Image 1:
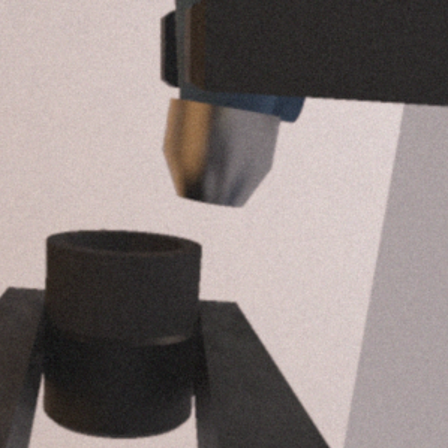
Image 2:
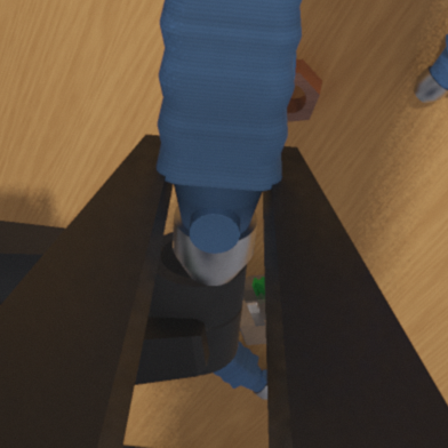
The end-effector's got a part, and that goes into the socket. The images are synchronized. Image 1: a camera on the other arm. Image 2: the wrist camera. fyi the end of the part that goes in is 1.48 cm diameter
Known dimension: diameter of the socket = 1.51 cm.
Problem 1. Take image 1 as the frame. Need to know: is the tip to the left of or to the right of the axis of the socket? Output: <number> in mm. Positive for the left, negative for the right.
-11
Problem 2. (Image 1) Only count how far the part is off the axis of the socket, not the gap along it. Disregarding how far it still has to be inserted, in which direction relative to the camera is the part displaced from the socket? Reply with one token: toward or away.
away
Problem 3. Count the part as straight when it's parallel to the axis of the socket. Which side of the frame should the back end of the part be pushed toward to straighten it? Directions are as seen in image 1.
Left
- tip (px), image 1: [209, 200]
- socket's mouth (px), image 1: [124, 242]
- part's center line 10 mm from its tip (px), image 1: [222, 125]
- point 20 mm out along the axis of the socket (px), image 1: [131, 83]
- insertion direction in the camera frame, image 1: [-0.06, 0.96, 0.28]
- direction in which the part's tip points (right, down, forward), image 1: [-0.17, 0.95, 0.26]
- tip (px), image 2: [211, 268]
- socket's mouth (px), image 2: [197, 256]
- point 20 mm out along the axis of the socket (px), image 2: [204, 170]
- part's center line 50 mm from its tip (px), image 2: [232, 17]
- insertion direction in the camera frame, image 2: [-0.11, 0.87, 0.47]
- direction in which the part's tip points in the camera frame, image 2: [-0.11, 0.82, 0.56]
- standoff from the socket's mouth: 5 mm
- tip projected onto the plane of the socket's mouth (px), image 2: [209, 292]
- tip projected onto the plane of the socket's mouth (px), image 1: [207, 241]
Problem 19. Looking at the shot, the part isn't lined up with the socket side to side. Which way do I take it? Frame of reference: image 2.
Left
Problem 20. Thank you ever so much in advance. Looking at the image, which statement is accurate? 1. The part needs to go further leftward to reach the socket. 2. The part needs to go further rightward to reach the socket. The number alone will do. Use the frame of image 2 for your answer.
1
